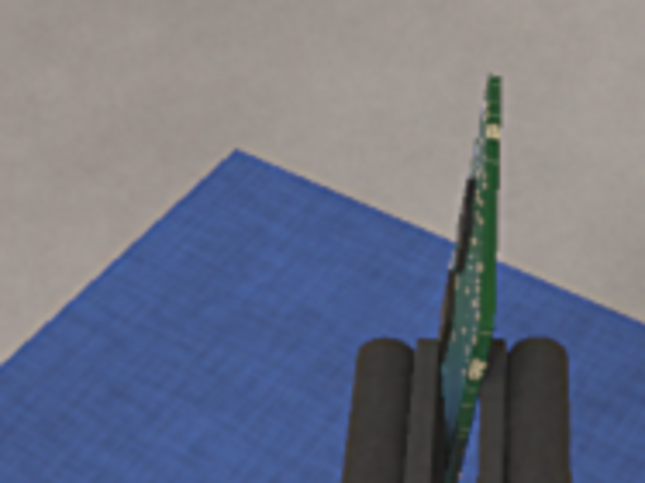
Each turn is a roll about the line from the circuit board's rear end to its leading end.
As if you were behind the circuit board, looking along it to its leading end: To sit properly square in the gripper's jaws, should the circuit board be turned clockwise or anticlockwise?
anticlockwise
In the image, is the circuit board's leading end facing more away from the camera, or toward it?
away
